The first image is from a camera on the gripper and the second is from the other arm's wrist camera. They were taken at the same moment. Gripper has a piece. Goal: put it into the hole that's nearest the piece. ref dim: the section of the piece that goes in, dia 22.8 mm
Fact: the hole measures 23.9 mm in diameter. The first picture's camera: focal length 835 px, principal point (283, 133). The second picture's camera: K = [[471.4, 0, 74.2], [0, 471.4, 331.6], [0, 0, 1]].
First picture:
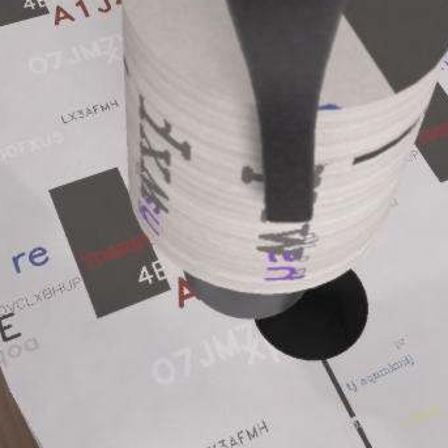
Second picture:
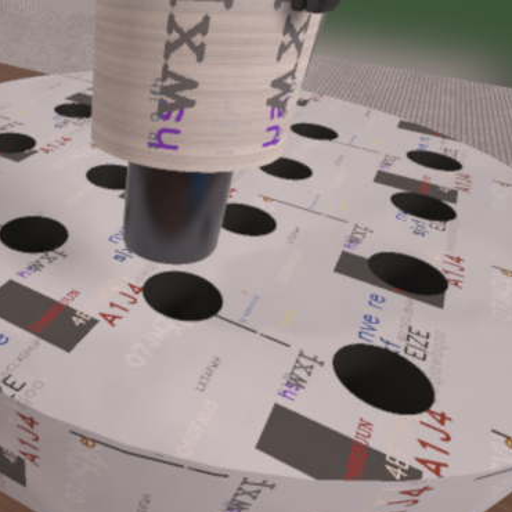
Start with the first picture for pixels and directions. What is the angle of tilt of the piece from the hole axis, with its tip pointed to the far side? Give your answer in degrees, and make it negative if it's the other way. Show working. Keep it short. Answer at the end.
If it were straight, the piece would be seen about 27° from end-on
It's seen about 32° from end-on
Its back end leans 32 - 27 = 5° to the far side, so its tip points to the near side
Answer: -5
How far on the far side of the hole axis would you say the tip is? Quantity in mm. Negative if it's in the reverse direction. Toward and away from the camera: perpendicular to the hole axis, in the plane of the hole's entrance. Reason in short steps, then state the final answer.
The first picture: tip at (247, 262), hole at (309, 303)
The second picture: tip at (168, 242), hole at (182, 294)
Let g be the gap along the axis, d the offset away from the first picture's camera, and s the offset to the right in the first picture
s ≈ -13.0 mm
In the first picture it looks 3.3 mm out along the axis: 0.42 g + 0.9 d + 0.08 s = 3.3
In the second picture it looks 11.6 mm out along the axis: 0.8 g + 0.48 d + 0.36 s = 11.6
Solving: g = 24.2 mm, d = -6.5 mm
Answer: -6.5
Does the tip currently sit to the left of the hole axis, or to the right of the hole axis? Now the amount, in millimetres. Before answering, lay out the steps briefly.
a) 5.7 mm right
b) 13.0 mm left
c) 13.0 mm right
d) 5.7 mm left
Tip at (247, 262), hole at (309, 303)
Gap along the axis ≈ 24.6 mm
Pushed straight in, it lands at (239, 318)
Its miss has a component of 65.2 px left
Scale that way ≈ 5.01 px/mm
Offset = 65.2 / 5.01 = 13.0 mm
Answer: b
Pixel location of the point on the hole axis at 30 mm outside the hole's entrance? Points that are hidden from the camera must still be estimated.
(331, 231)
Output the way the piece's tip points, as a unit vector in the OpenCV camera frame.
[-0.12, 0.64, 0.76]
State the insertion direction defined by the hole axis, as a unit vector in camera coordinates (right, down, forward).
[-0.10, 0.57, 0.81]
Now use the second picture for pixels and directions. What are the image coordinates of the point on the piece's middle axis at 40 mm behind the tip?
(197, 53)
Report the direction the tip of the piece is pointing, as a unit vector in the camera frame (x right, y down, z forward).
[-0.01, 0.78, 0.62]
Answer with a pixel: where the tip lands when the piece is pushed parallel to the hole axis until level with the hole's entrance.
(152, 317)
